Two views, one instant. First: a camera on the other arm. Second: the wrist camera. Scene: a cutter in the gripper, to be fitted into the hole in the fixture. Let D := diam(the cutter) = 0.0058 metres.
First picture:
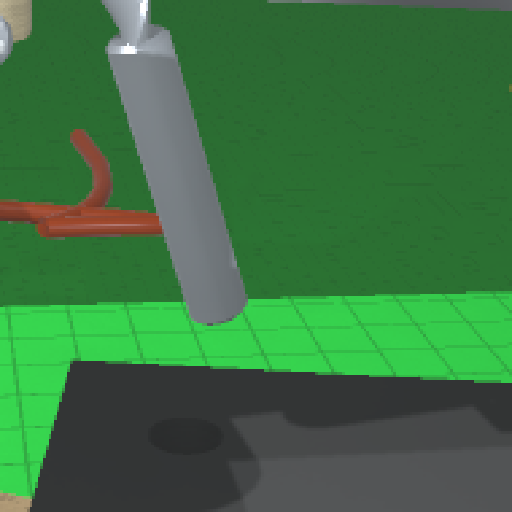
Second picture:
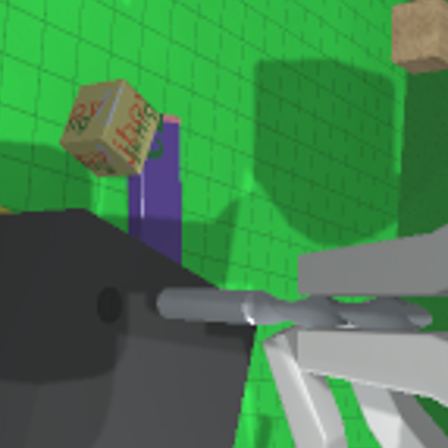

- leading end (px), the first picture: [220, 312]
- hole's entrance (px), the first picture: [185, 435]
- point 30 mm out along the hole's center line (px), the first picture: [204, 145]
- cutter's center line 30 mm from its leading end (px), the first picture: [133, 26]
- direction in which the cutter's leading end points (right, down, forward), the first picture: [0.20, 0.88, 0.42]
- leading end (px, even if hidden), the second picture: [168, 303]
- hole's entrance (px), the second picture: [109, 305]
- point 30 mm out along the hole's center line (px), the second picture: [232, 307]
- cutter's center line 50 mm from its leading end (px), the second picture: [343, 311]
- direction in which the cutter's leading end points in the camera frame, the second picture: [-0.55, -0.02, 0.84]
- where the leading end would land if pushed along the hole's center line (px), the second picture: [119, 302]
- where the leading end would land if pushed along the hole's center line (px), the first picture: [211, 429]
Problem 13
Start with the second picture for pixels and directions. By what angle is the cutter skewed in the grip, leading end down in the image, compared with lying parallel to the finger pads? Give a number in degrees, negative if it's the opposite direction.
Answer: -1
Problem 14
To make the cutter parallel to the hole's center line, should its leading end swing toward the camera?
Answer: yes
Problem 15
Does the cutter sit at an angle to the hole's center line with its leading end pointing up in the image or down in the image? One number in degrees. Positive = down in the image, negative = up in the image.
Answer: -1
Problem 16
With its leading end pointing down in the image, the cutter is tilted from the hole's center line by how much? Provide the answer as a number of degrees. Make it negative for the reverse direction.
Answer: -1
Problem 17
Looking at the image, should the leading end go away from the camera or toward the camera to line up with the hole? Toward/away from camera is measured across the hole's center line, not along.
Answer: toward
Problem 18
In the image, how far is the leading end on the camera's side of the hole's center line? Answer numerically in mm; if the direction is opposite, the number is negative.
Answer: -2.8
